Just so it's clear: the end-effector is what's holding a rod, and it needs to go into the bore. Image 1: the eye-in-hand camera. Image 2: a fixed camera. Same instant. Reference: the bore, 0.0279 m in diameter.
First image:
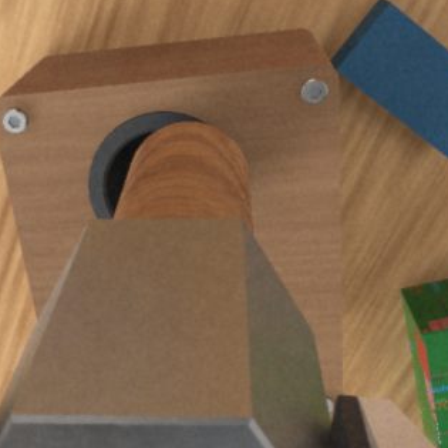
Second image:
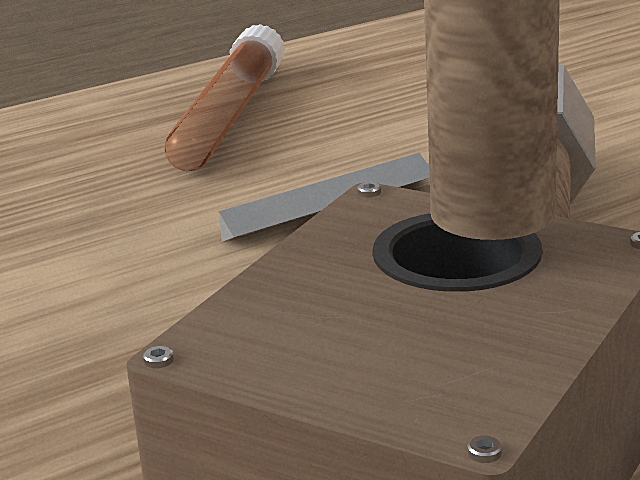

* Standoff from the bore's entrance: 7.7 mm
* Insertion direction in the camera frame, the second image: [0.06, 0.89, 0.45]
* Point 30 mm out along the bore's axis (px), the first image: (155,242)
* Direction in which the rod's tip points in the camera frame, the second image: [0.07, 0.89, 0.45]
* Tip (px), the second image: (492,211)
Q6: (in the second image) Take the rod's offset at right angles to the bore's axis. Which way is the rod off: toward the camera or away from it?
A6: Away from the camera, 1.4 mm.
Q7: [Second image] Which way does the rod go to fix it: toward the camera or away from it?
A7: Toward the camera, 1.4 mm.
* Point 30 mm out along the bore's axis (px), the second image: (455,116)
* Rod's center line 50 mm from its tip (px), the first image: (176,287)
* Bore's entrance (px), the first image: (165,189)
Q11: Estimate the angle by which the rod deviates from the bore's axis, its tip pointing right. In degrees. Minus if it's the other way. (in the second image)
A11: 1
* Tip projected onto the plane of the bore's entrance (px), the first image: (190,169)
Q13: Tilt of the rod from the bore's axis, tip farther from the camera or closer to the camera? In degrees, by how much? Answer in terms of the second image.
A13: Farther, 1 deg
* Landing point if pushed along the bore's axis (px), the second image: (492,243)
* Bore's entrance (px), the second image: (456,246)
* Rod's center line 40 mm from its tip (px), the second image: (491,30)
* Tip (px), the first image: (189,180)
